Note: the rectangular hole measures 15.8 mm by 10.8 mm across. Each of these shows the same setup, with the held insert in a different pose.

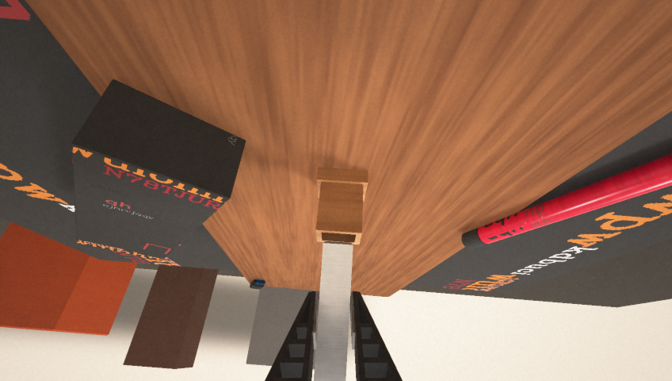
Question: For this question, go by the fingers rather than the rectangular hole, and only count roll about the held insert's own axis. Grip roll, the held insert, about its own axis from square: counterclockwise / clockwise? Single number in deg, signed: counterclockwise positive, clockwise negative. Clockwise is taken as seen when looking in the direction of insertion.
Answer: 2
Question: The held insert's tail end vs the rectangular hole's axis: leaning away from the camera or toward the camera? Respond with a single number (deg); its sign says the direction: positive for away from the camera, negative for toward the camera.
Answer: 21
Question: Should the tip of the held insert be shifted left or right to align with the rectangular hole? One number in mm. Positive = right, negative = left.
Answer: 0
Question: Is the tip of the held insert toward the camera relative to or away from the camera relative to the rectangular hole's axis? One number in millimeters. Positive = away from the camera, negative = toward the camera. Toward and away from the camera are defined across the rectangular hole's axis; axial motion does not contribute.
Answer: 2
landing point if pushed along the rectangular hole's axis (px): (338, 239)

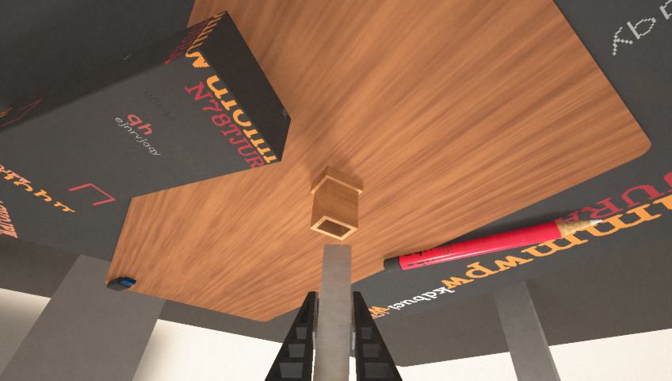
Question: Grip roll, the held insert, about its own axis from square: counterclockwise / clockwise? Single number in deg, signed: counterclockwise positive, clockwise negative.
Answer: 0
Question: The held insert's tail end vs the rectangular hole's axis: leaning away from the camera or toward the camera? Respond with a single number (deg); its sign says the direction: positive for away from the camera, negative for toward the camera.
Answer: 0
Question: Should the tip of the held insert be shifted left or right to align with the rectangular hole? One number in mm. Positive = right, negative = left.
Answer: -3
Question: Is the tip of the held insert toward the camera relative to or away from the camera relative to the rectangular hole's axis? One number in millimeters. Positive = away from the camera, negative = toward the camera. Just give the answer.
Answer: 2
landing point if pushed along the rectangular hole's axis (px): (338, 230)

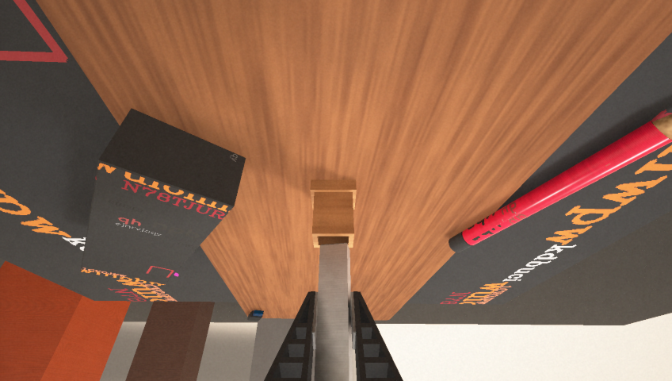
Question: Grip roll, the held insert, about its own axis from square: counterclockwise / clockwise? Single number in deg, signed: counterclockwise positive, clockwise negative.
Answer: 11
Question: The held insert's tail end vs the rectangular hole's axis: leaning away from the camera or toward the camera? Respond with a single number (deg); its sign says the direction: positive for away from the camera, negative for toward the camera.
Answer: 0
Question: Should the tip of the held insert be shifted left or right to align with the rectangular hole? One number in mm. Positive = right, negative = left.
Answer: -1
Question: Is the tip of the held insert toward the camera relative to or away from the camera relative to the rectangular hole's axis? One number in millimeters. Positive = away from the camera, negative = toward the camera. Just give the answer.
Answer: 2
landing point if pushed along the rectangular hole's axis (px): (335, 242)

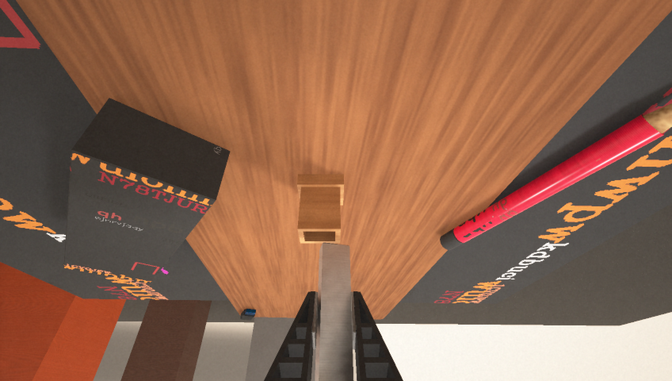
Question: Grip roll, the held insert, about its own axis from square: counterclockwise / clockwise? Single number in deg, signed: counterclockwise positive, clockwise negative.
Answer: -13
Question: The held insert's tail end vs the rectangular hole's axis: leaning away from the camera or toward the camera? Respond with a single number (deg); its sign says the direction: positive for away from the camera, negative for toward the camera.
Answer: 0
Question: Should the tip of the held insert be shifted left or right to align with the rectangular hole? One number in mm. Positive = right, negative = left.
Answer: -8
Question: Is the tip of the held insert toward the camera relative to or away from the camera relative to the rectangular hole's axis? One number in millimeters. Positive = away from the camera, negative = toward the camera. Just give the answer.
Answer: 6
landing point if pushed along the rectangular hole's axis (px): (334, 241)

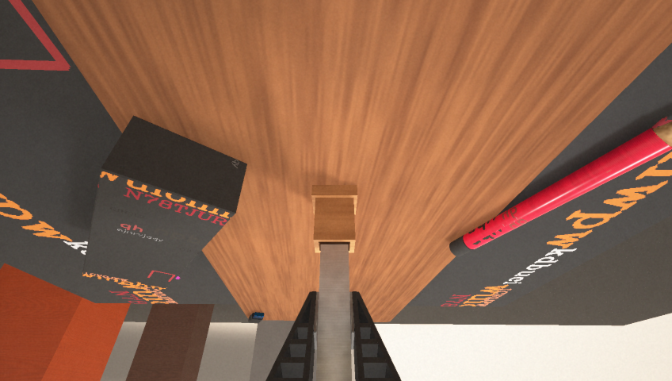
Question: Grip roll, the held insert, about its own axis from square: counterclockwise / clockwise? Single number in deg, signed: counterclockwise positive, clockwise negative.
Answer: 0
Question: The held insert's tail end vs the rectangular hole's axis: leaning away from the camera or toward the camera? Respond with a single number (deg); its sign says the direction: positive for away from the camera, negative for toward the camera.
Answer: 0
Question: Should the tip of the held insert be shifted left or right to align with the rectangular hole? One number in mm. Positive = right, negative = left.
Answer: 0
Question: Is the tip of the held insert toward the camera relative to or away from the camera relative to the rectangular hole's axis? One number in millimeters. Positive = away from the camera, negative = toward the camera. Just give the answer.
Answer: 0
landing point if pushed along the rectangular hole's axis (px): (334, 246)

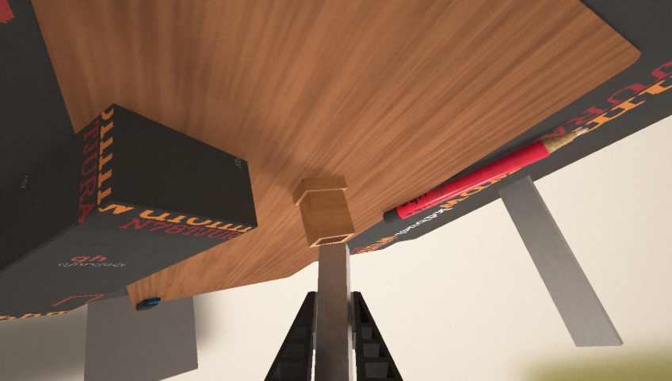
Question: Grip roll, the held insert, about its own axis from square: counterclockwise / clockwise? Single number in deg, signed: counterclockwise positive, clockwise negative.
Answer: 14
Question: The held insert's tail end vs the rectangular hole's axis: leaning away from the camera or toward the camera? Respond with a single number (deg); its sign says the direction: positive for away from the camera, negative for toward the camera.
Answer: -15
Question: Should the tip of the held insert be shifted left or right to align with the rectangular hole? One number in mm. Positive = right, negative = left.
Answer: 0
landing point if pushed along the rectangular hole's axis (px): (332, 239)

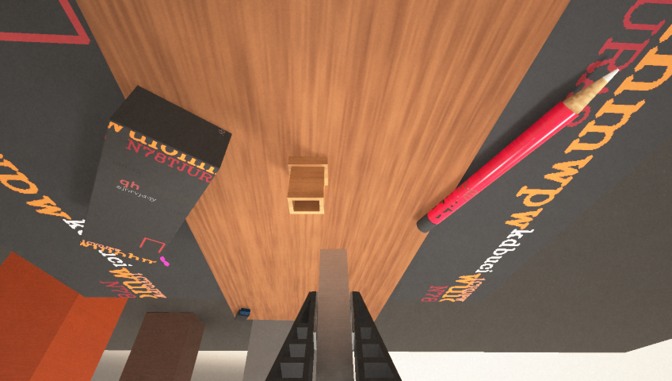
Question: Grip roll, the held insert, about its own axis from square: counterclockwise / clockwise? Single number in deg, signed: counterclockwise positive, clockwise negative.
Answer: 0
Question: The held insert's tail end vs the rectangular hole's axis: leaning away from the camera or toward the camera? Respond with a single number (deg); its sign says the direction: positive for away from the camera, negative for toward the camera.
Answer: -10
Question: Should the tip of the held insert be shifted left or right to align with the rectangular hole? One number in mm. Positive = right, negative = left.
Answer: -16
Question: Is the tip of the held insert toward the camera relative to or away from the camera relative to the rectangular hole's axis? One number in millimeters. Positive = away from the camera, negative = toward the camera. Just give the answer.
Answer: 1
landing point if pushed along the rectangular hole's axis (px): (333, 208)
